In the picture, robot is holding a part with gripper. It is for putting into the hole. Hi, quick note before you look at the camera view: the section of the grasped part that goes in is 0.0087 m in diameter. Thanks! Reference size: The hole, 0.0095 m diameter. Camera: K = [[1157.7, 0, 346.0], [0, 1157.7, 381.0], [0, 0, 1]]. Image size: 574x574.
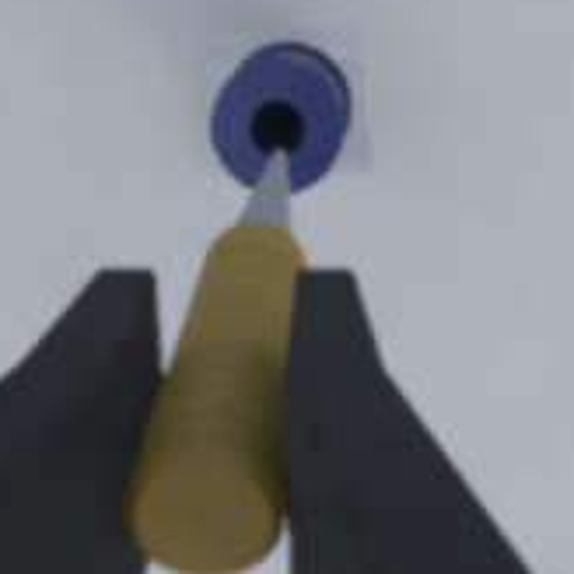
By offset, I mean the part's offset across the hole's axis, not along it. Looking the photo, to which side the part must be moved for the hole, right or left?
Left
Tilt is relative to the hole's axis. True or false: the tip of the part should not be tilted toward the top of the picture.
True
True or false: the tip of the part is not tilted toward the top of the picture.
False
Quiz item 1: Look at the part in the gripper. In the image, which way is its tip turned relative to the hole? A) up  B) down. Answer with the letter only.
A
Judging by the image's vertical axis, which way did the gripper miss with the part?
Down
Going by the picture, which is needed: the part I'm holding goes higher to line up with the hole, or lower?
higher
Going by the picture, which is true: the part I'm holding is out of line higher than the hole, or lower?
lower
